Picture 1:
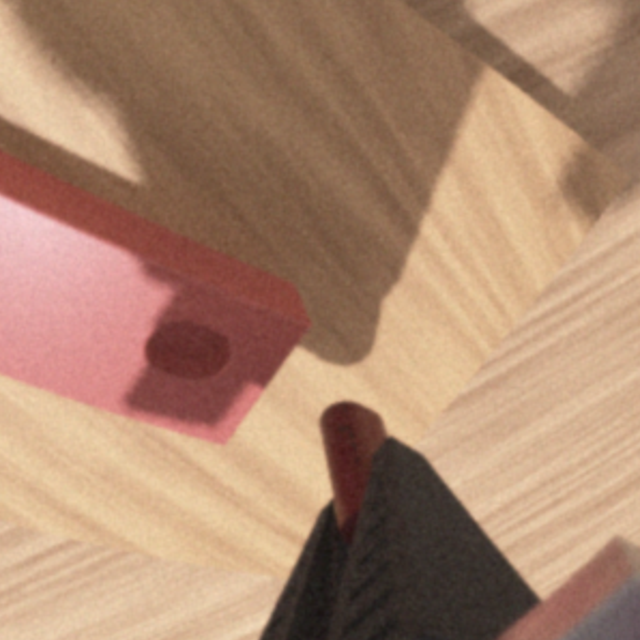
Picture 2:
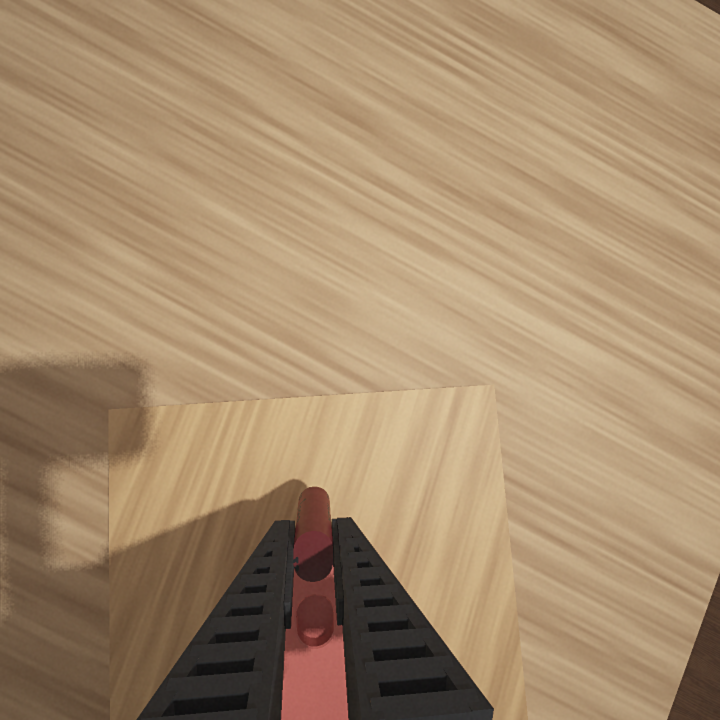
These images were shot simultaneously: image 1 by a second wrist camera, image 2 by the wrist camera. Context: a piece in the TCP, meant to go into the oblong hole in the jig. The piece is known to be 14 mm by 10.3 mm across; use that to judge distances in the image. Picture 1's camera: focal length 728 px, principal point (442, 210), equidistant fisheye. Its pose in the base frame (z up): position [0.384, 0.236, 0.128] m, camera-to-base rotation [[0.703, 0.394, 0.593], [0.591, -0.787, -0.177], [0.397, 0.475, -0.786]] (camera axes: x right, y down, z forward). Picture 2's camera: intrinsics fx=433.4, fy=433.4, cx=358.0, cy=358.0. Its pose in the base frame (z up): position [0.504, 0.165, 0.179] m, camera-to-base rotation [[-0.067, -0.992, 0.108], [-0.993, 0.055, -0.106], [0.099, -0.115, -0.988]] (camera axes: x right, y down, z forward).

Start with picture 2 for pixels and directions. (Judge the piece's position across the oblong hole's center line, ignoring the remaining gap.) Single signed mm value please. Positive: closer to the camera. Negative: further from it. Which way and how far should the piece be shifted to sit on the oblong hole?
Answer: -37.3
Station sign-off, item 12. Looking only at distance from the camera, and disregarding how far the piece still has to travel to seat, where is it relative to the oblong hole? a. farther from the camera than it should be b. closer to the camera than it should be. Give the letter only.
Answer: b
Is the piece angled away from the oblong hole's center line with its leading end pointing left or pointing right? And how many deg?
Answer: 0°
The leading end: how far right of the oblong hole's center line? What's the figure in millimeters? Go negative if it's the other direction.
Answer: -0.4
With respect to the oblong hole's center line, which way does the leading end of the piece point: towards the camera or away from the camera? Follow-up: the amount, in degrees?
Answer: 12° towards
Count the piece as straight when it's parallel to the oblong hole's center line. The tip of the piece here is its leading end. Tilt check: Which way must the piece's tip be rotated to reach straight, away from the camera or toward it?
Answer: The tip must be rotated 12° away from the camera.
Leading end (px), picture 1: (351, 424)
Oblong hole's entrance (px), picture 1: (188, 353)
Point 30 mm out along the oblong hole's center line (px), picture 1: (217, 480)
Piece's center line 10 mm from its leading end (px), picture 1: (359, 456)
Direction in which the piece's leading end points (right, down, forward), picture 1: [-0.25, -0.37, 0.89]
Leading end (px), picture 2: (314, 506)
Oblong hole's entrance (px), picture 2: (315, 621)
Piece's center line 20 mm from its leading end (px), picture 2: (313, 537)
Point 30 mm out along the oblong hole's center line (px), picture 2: (315, 677)
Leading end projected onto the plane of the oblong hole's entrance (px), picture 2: (314, 504)
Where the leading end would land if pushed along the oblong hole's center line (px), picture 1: (346, 412)
